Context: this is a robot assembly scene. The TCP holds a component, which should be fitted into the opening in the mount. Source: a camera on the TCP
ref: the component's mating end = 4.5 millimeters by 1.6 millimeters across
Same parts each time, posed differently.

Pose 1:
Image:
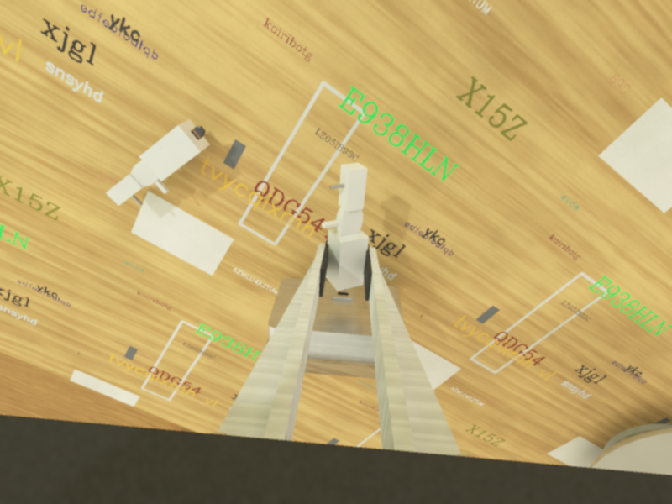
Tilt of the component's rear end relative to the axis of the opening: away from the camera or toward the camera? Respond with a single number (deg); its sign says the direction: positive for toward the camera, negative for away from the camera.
0
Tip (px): (343, 289)

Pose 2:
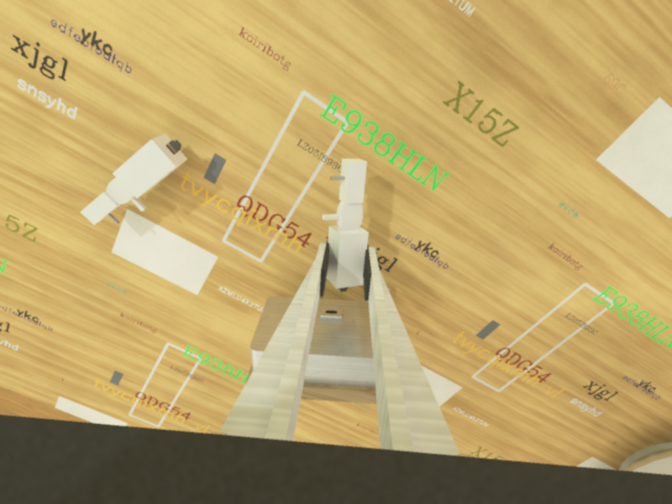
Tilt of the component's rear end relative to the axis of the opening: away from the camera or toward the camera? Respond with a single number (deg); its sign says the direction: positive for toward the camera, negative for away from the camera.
-8
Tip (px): (343, 291)

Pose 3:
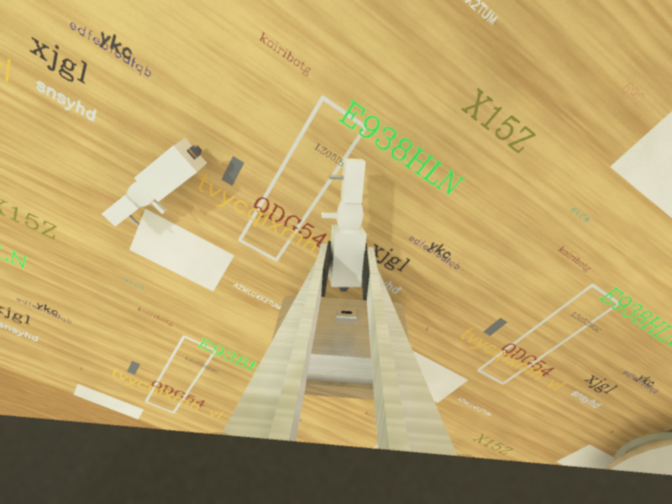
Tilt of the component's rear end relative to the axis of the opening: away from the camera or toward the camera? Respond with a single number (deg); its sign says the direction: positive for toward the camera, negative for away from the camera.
-11
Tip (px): (343, 291)

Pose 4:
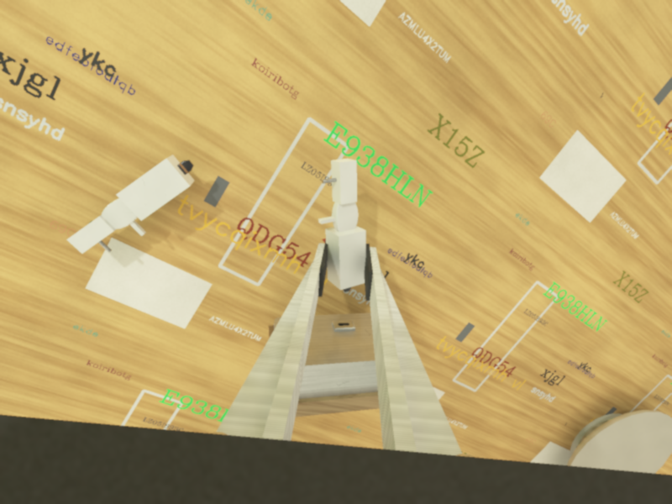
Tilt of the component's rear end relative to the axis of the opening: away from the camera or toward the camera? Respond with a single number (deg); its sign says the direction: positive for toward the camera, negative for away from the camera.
2
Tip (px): (346, 291)

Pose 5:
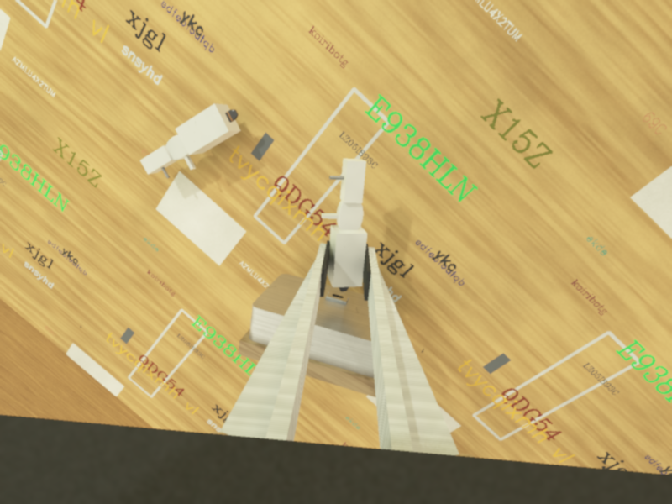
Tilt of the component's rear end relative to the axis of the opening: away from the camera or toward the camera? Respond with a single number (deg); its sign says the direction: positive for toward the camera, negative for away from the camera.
0
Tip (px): (343, 291)

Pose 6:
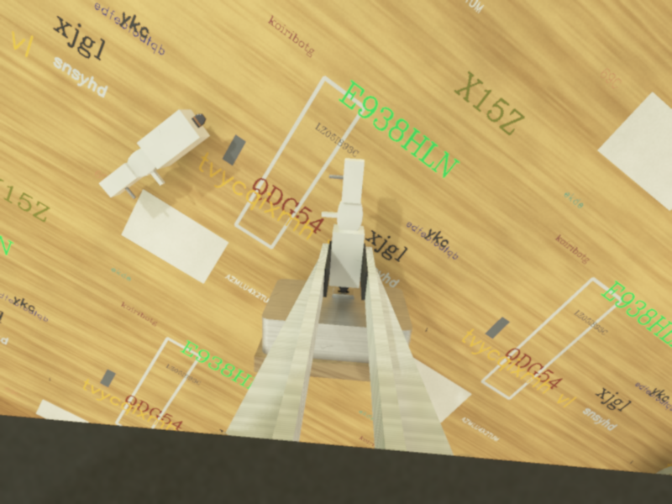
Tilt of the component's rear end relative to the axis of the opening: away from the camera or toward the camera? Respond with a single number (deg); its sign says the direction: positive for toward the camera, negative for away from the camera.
0
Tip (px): (343, 291)

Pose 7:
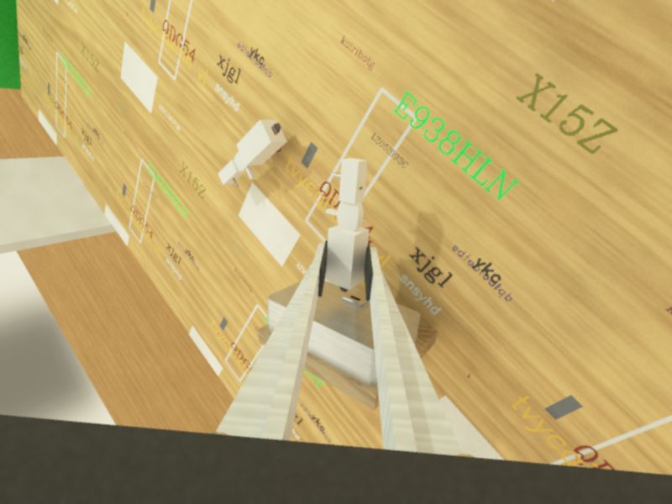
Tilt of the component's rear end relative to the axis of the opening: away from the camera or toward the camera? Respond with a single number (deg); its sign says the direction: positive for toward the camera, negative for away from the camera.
0
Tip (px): (343, 291)
